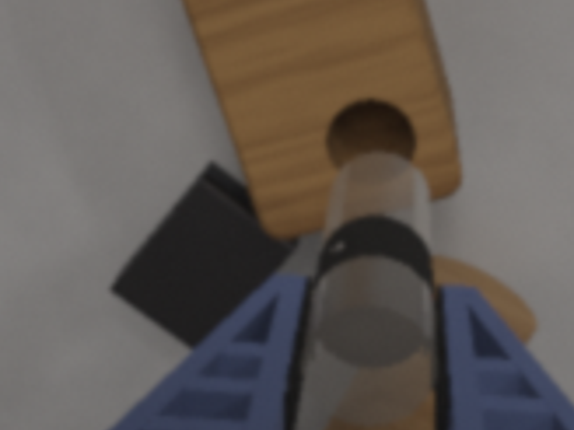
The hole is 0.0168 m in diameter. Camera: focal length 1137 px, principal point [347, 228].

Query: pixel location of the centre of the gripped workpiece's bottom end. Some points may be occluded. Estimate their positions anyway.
[379, 197]
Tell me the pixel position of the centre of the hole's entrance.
[371, 142]
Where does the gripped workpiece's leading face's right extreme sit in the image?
[423, 200]
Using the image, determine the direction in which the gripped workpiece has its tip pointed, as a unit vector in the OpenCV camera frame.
[0.05, -0.38, 0.92]
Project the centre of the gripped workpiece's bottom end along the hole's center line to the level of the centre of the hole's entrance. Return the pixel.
[382, 147]
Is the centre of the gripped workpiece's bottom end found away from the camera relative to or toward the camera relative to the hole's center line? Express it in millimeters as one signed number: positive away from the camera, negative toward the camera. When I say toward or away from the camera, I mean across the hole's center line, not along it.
1
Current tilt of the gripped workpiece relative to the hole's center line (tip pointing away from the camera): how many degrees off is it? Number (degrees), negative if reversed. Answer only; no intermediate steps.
0
